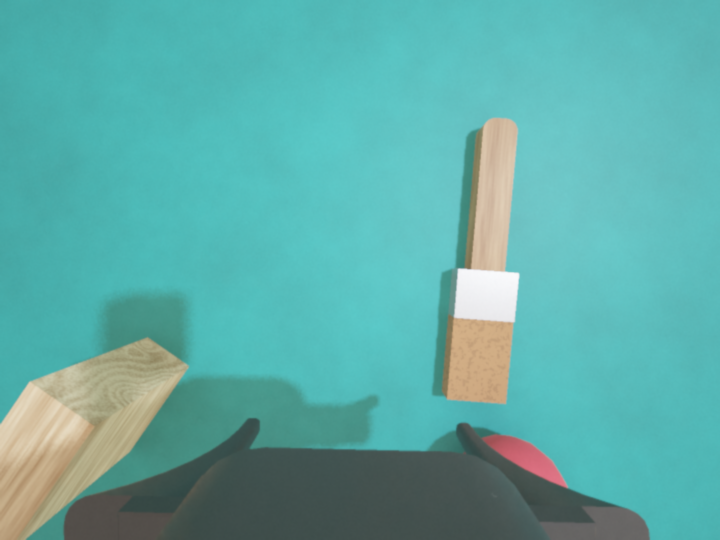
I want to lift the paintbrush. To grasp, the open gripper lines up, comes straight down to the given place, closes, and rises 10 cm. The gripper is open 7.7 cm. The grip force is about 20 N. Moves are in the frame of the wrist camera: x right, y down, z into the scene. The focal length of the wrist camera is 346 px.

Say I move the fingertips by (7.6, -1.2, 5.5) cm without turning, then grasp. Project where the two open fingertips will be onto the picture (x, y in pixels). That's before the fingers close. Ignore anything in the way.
(427, 358) and (566, 361)

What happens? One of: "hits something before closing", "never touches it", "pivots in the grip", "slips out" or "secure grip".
secure grip
